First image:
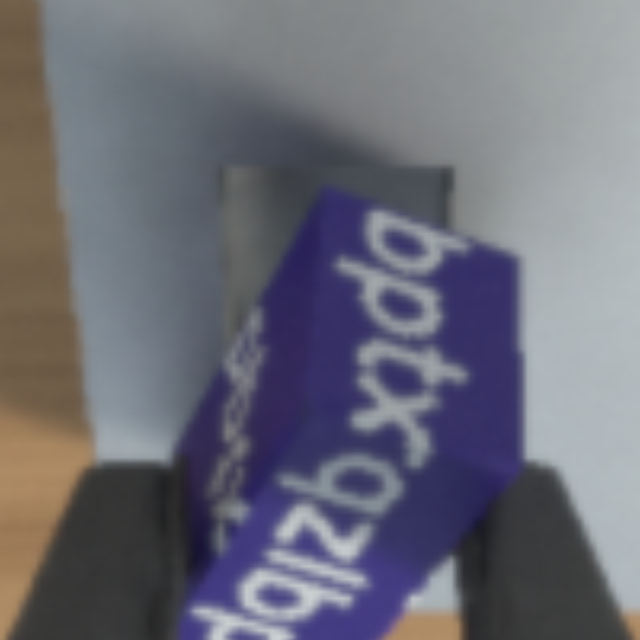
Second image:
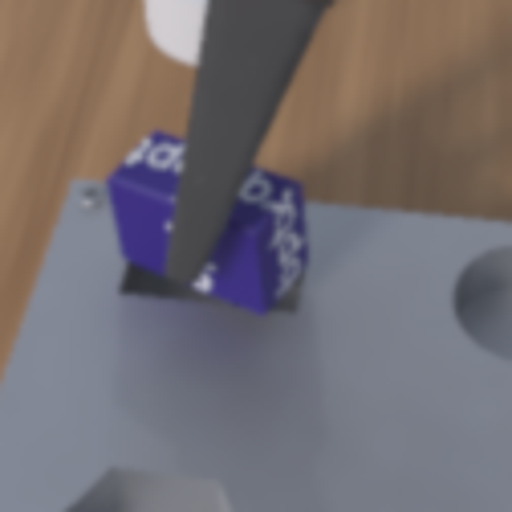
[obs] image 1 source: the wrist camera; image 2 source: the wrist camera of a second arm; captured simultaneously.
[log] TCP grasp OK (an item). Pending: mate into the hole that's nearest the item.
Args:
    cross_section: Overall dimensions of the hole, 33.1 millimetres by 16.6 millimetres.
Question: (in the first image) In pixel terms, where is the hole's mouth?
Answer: (334, 341)

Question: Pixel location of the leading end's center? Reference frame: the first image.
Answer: (334, 354)

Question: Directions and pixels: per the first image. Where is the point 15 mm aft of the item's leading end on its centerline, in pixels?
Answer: (323, 507)

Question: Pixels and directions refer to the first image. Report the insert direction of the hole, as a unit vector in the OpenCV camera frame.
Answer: [0.00, -0.73, 0.68]

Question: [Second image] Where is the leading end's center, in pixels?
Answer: (215, 263)

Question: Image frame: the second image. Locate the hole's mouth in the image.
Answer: (215, 269)

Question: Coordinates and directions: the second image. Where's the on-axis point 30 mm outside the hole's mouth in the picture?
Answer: (206, 151)

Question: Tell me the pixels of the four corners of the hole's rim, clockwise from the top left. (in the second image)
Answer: (137, 227), (310, 245), (296, 313), (117, 293)

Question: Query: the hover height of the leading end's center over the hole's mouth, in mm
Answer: 1.6

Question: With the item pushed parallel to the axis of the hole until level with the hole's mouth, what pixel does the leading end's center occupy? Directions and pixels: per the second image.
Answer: (215, 269)

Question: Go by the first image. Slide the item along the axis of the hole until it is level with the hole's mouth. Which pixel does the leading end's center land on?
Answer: (334, 340)

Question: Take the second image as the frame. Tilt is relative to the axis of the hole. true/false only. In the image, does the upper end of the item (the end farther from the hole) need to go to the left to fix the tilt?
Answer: false

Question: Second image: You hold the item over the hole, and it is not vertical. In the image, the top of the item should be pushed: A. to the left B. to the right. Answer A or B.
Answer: B

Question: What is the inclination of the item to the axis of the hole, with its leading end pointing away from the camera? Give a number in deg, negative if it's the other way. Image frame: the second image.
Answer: -4

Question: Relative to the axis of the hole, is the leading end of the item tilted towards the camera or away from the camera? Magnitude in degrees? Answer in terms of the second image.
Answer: 4 degrees towards

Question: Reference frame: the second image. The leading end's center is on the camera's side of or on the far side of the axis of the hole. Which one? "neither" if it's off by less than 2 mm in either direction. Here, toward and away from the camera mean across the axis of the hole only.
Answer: neither

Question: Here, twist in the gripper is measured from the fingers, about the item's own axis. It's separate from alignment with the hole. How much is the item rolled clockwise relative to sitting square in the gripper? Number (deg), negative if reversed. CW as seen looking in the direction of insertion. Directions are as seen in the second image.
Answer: 23

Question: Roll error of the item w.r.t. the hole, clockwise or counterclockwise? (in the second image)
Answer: Clockwise

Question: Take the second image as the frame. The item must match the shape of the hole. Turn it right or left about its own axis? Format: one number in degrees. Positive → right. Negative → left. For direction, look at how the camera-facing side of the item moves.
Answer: 23

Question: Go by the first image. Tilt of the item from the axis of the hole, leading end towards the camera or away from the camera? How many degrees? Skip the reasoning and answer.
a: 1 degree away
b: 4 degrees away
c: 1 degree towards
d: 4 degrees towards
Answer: d
